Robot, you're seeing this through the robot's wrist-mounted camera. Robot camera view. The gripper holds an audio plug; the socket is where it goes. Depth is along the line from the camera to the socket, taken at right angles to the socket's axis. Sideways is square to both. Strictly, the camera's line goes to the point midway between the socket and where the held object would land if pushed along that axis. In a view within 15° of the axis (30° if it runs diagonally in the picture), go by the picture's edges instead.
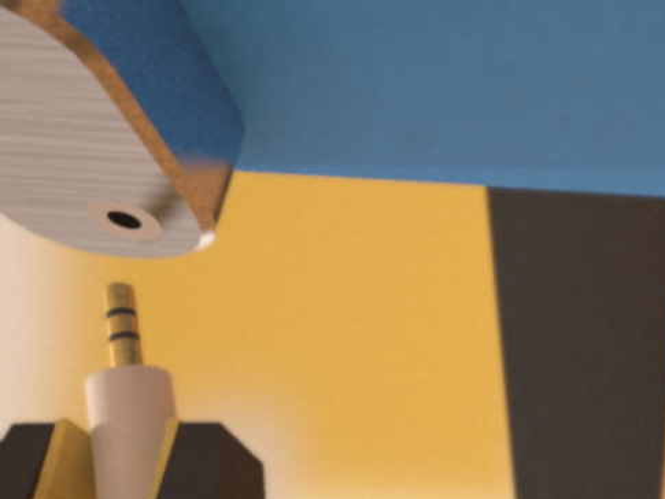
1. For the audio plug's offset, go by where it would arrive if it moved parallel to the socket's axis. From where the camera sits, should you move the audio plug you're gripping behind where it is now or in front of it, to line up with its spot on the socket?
In front

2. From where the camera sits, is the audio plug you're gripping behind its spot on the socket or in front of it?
Behind

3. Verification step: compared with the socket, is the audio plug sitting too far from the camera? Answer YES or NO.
YES

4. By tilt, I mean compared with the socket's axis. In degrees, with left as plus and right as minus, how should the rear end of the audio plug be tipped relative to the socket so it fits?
+19°

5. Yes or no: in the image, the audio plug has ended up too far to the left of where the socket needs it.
No

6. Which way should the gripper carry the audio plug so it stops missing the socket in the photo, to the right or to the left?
It should carry it to the left.
